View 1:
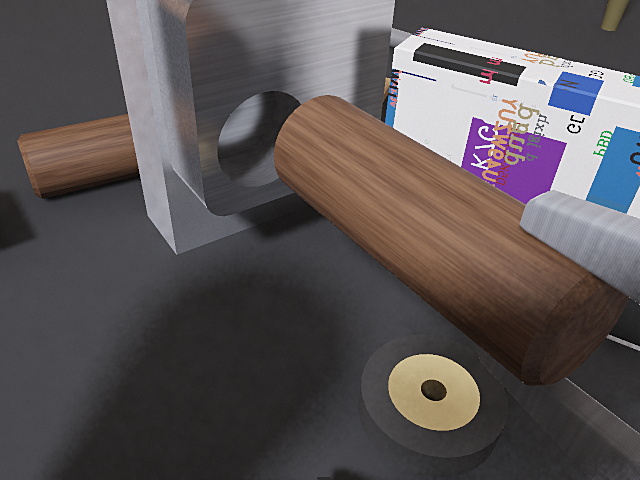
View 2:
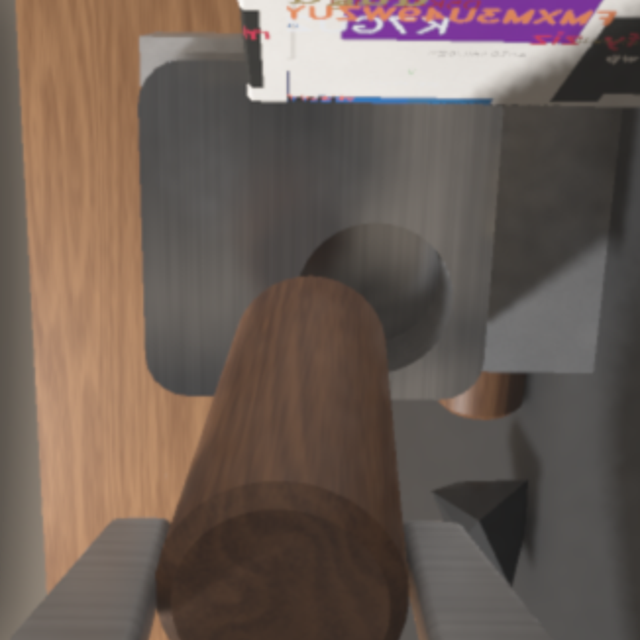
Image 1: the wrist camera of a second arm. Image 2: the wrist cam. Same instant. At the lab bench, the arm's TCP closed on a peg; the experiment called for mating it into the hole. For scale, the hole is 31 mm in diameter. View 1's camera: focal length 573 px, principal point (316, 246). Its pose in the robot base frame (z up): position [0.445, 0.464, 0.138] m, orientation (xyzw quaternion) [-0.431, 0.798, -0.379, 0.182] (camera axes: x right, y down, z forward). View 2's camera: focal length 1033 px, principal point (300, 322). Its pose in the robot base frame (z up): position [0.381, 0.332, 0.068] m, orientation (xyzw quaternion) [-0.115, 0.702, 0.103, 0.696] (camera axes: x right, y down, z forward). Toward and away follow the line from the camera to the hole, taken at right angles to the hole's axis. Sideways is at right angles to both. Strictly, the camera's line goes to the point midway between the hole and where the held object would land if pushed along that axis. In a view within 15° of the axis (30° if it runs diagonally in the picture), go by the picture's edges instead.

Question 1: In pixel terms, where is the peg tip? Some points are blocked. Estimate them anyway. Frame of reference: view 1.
(313, 141)

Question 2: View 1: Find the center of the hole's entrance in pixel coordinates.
(264, 141)

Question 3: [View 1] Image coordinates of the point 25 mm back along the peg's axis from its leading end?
(375, 185)

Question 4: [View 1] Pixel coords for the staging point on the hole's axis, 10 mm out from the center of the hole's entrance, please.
(282, 156)

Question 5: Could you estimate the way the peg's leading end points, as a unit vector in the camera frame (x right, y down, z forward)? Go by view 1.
[-0.56, -0.51, 0.65]

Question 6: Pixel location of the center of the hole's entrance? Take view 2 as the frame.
(374, 300)

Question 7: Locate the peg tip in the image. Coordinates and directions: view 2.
(310, 345)

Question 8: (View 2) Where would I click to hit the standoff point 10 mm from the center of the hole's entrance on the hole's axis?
(378, 315)

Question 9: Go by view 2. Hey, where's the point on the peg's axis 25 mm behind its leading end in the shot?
(304, 399)

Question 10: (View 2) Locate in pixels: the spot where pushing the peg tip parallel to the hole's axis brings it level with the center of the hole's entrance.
(308, 302)

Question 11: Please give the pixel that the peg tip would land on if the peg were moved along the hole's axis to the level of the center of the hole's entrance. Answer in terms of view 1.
(261, 101)

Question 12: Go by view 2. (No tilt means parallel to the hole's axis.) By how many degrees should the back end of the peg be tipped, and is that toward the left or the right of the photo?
3°, toward the right.

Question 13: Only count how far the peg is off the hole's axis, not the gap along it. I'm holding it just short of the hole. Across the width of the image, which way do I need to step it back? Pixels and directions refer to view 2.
To the right.

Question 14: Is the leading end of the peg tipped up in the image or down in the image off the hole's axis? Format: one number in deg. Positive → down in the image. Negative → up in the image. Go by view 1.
2

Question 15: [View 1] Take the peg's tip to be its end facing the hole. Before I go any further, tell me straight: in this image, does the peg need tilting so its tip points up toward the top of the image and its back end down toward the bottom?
Yes

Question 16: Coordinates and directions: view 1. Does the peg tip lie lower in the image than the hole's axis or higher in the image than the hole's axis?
higher

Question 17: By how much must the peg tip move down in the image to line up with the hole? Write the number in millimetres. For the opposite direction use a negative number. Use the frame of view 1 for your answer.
8.3
